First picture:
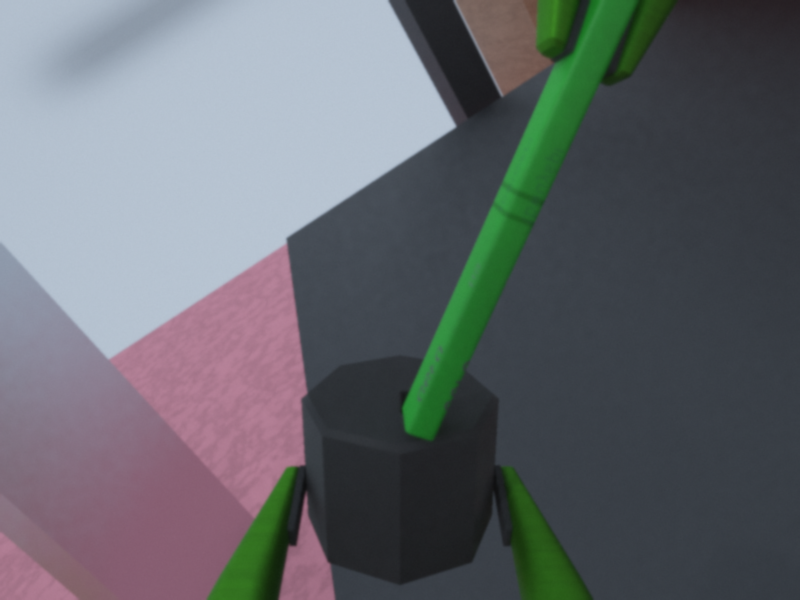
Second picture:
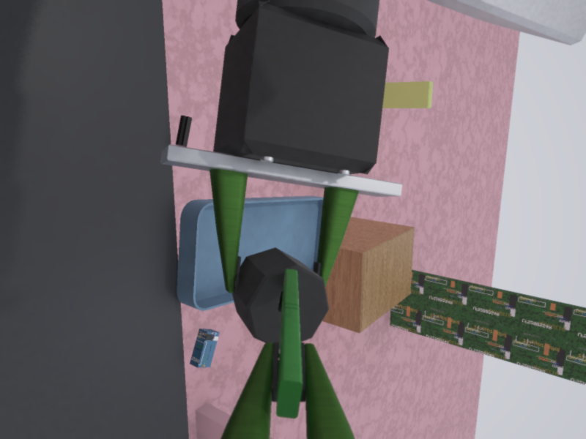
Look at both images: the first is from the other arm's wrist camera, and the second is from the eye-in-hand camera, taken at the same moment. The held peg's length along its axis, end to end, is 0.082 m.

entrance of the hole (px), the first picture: x=415, y=401
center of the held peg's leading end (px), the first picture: x=417, y=423
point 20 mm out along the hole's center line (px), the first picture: x=416, y=296
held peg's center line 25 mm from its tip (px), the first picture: x=479, y=287
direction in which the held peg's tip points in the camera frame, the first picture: [-0.37, 0.89, 0.28]
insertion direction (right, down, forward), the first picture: [0.00, 0.94, 0.33]
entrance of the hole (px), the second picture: x=285, y=301
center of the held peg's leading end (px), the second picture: x=290, y=280
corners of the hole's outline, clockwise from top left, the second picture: x=281, y=290, x=293, y=290, x=289, y=312, x=277, y=311
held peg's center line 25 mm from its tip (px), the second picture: x=289, y=303
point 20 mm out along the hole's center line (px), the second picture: x=305, y=322
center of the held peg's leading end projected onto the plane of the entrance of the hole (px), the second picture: x=289, y=279
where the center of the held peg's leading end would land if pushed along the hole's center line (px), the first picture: x=417, y=428
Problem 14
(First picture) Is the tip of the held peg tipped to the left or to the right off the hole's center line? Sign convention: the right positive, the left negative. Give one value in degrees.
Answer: -22
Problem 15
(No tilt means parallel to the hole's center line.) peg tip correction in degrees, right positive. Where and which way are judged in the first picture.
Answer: 22
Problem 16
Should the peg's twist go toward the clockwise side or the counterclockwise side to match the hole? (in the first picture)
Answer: clockwise
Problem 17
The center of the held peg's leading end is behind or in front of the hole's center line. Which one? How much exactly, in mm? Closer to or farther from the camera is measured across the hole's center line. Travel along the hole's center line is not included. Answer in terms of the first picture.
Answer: 9.2 mm in front
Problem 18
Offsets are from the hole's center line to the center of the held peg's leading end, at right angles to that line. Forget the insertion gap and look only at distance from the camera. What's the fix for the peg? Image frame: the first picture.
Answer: Move it away from the camera.
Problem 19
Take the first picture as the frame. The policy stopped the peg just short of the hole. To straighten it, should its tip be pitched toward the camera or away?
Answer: Its tip should be pitched away from the camera.
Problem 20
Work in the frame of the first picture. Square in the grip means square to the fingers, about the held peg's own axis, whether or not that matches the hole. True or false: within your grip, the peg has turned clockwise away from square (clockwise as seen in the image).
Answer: True
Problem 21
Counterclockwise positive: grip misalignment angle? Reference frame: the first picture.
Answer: -7°
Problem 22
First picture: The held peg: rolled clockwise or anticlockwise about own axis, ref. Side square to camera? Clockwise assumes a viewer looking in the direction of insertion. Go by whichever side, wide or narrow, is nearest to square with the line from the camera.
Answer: anticlockwise
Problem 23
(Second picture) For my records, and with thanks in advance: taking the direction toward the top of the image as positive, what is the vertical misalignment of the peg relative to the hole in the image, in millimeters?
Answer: +9.1 mm
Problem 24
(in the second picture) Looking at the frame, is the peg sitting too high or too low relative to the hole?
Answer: Too high
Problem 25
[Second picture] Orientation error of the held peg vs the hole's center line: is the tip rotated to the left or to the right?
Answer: right
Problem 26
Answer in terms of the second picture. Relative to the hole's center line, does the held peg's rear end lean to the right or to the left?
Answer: left
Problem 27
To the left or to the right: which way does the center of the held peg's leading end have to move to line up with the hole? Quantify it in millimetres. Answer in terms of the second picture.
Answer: 1.6 mm left
